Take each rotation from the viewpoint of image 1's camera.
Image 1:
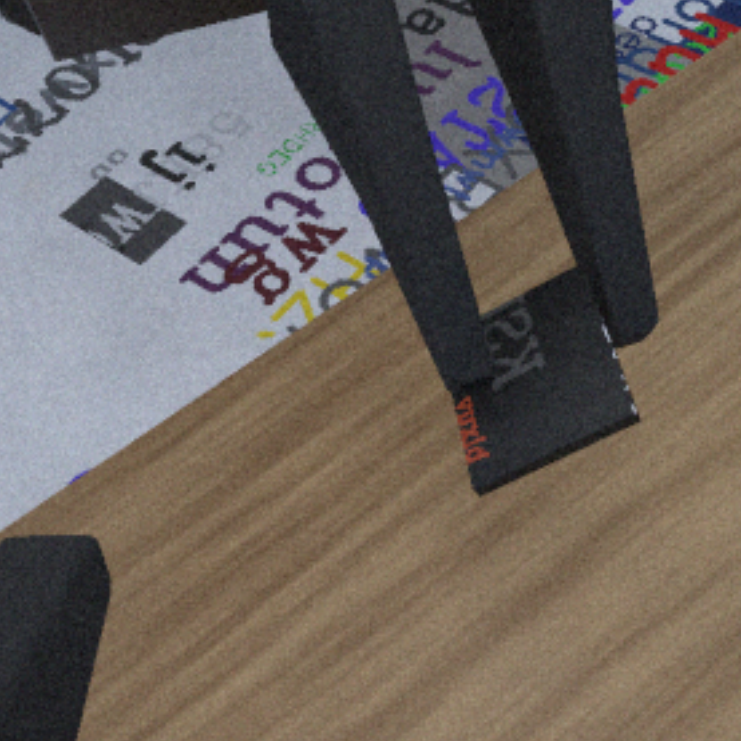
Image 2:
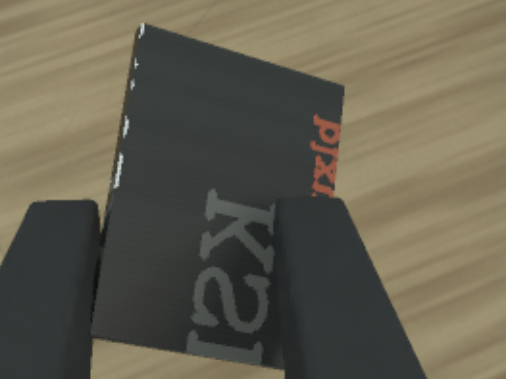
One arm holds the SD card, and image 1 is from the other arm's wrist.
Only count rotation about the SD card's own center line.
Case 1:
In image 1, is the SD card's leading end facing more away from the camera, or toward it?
Toward
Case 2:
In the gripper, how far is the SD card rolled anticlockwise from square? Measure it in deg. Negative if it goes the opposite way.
23
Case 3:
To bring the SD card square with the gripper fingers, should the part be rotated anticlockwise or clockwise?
Clockwise
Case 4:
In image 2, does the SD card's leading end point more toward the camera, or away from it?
Away
